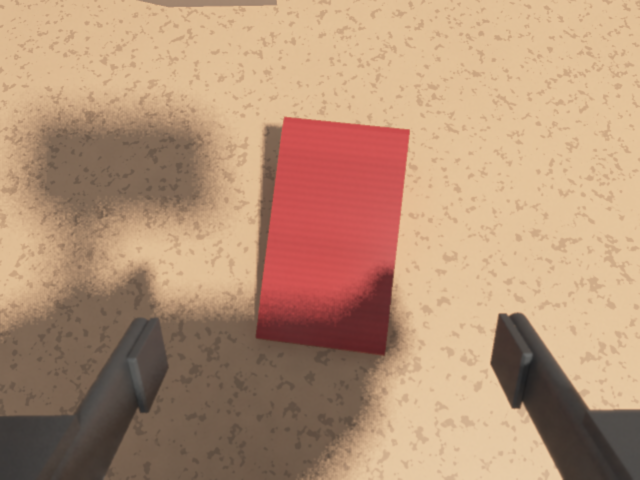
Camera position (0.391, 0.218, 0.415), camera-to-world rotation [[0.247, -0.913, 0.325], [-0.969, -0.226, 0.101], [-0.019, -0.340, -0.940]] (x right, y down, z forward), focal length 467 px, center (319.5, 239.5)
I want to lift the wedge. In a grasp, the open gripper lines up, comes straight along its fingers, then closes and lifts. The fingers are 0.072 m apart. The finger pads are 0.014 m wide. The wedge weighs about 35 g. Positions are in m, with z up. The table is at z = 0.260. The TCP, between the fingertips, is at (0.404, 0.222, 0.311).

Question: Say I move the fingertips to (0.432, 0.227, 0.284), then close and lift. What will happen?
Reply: The fingers miss it, and close on air.

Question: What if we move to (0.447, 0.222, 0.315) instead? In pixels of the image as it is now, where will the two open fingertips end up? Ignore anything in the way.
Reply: (222, 166) and (520, 160)

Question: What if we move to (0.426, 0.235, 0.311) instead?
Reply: (147, 239) and (451, 234)

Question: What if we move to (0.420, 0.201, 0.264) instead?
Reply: (291, 329) and (517, 326)
